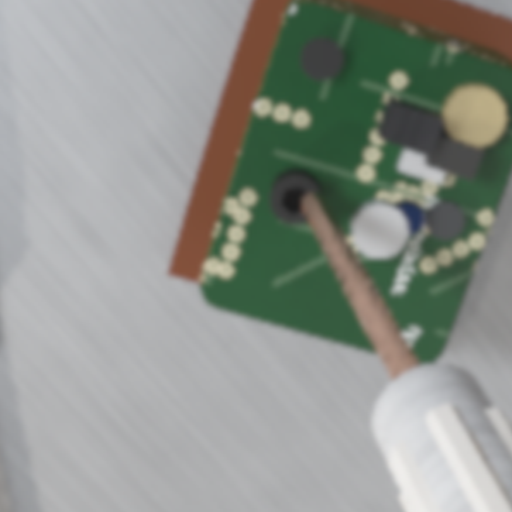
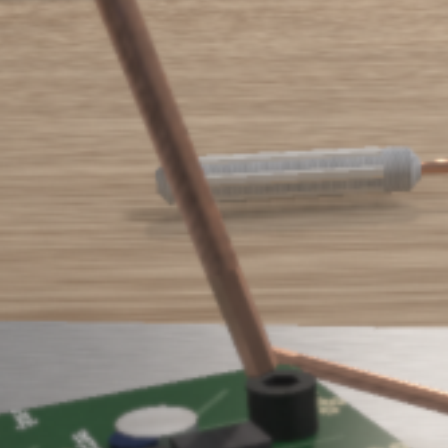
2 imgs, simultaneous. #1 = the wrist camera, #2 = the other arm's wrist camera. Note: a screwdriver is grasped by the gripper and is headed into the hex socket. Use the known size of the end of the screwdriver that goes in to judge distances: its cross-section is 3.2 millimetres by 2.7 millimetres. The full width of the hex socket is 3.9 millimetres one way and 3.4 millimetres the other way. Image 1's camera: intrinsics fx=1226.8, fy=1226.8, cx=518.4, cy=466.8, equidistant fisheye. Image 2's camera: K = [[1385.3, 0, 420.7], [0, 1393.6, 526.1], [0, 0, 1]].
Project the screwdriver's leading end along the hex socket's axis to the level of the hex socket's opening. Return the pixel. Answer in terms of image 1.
(312,199)

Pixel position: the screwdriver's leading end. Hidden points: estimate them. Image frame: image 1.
(312,202)

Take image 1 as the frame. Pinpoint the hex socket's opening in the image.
(295,200)

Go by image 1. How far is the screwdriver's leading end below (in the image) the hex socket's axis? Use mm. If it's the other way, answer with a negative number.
0.0

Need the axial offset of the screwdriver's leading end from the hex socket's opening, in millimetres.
1.6

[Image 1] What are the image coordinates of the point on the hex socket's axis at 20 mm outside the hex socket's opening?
(293,243)

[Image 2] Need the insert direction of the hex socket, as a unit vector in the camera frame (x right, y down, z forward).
[0.02, 0.90, 0.43]

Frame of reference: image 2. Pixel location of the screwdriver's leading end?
(263,371)

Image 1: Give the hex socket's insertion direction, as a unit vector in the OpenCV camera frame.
[-0.16, -0.44, 0.88]

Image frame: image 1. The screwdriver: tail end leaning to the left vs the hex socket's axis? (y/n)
no

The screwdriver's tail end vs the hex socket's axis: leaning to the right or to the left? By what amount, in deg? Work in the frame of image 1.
12 deg right

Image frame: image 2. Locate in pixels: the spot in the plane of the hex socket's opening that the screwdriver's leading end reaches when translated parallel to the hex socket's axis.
(264,387)

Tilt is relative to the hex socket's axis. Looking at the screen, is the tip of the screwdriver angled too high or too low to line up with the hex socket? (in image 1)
Too high

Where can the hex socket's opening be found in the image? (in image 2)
(281,381)

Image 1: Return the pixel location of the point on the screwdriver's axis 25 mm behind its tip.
(364,296)

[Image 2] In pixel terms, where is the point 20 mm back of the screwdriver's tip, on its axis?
(179,160)
